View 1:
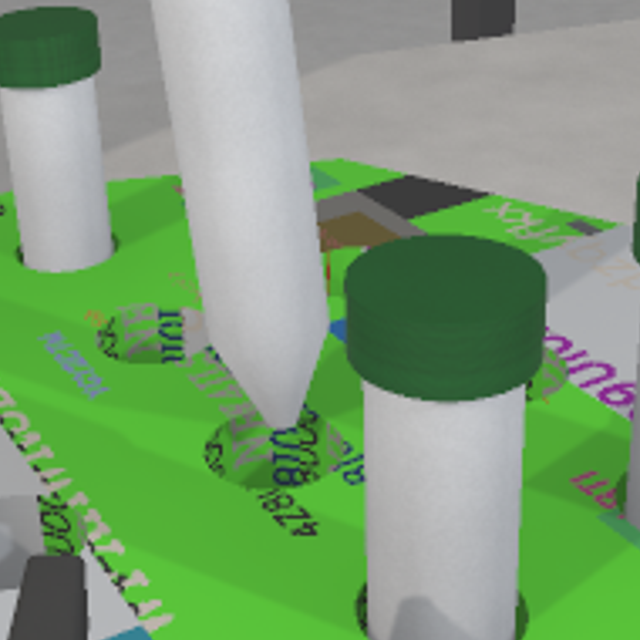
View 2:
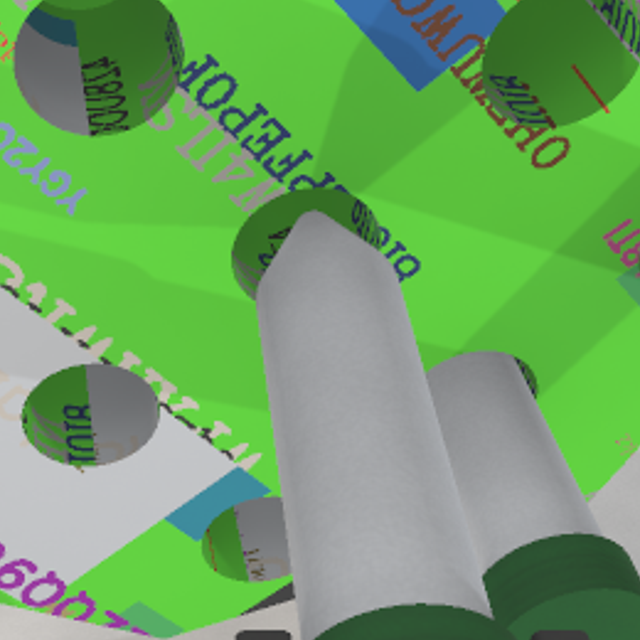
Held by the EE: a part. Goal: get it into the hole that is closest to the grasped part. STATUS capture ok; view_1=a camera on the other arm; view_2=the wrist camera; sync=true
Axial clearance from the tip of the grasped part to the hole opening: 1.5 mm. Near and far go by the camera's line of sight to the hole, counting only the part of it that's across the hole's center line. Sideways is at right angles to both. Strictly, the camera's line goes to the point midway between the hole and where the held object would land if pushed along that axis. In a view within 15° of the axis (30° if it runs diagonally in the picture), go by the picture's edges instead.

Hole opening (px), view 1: (273,448)
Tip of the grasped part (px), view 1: (282,421)
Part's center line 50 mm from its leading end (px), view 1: (244,167)
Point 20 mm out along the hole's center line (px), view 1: (268,351)
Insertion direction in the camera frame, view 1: [0.08, 0.89, 0.45]
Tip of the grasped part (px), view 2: (312,224)
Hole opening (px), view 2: (306,252)
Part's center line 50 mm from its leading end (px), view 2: (355,435)
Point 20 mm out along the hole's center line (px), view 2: (331,326)
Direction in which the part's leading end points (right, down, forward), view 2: [0.00, -0.64, 0.77]
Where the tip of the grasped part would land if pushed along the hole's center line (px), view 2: (310,219)
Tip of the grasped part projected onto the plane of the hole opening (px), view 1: (282,428)
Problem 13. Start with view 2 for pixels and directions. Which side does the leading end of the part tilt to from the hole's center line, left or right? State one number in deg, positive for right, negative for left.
4.6
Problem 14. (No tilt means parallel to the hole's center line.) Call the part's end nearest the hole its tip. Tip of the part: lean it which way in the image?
Left
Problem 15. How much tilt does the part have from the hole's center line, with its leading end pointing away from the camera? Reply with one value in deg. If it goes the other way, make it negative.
1.9
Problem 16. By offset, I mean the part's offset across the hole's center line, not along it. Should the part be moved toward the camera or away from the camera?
away from the camera
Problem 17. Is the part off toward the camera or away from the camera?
toward the camera
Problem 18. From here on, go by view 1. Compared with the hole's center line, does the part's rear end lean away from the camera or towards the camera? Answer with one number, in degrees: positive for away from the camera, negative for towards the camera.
1.5
